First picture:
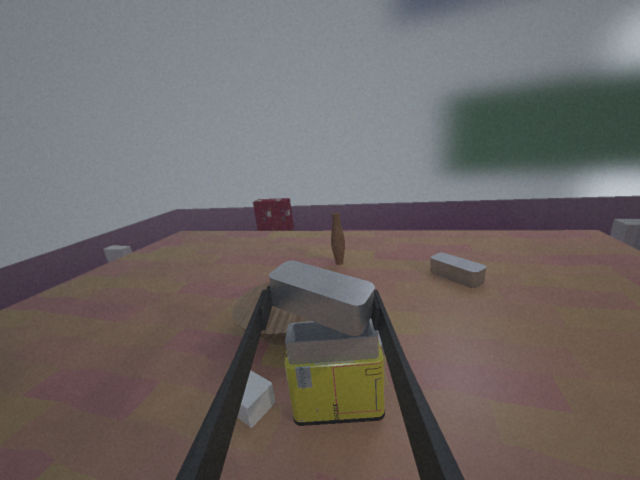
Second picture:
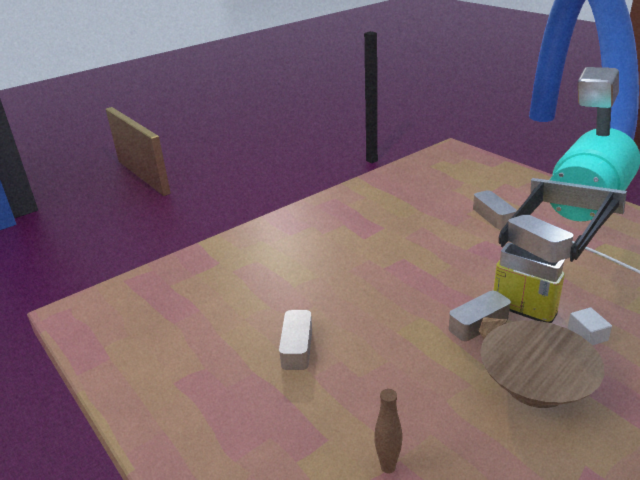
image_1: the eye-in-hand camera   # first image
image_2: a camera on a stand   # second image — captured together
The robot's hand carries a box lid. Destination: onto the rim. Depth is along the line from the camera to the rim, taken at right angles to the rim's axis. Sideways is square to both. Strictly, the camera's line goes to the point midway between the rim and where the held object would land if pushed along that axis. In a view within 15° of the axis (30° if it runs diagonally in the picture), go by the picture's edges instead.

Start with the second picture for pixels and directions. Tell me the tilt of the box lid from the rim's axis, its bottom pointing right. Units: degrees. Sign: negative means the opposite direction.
+4.7
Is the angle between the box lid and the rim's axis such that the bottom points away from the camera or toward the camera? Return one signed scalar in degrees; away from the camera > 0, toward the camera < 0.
-5.8
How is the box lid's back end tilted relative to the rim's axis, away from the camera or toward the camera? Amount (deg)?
5.8° away
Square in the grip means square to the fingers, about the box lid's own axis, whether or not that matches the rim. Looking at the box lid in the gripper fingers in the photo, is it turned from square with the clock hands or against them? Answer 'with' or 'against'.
with
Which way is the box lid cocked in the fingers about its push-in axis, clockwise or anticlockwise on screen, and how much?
clockwise, 28.4°
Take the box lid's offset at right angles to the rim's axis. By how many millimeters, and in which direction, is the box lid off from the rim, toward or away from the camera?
6.0 mm toward the camera
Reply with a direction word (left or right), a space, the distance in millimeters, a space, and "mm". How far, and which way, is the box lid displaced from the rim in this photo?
right 4.3 mm
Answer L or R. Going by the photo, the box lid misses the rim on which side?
R
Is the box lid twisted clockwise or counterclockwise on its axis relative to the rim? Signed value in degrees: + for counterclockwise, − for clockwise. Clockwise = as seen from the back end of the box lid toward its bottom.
-28.5
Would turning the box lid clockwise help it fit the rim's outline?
No.
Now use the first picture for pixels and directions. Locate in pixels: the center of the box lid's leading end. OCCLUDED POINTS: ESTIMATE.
x=319, y=308
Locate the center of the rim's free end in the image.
x=331, y=329
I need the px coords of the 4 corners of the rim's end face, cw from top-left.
x=288, y=323, x=373, y=316, x=379, y=336, x=284, y=343
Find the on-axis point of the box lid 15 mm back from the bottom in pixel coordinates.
x=320, y=287
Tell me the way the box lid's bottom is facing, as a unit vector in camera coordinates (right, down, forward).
[-0.01, 0.91, 0.41]
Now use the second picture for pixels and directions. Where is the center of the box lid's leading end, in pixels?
x=538, y=247
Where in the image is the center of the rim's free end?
x=532, y=254
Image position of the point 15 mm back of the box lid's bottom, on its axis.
x=539, y=232
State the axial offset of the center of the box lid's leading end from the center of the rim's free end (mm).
12.3
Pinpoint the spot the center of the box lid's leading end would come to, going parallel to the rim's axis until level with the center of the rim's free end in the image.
x=536, y=259
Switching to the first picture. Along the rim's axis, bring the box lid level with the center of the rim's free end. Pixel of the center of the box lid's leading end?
x=321, y=325
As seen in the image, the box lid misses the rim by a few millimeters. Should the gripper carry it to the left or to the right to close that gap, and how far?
To the right, 5.5 mm
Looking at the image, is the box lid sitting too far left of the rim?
Yes
